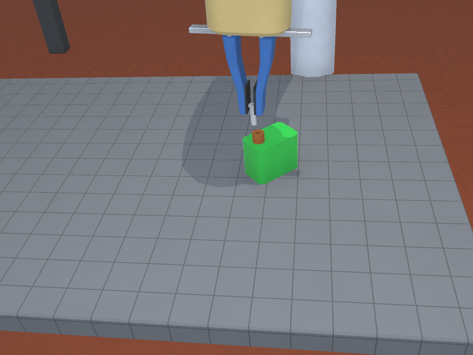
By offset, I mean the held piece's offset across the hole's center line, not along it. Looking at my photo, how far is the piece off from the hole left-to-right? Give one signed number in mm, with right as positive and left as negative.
-4.1 mm
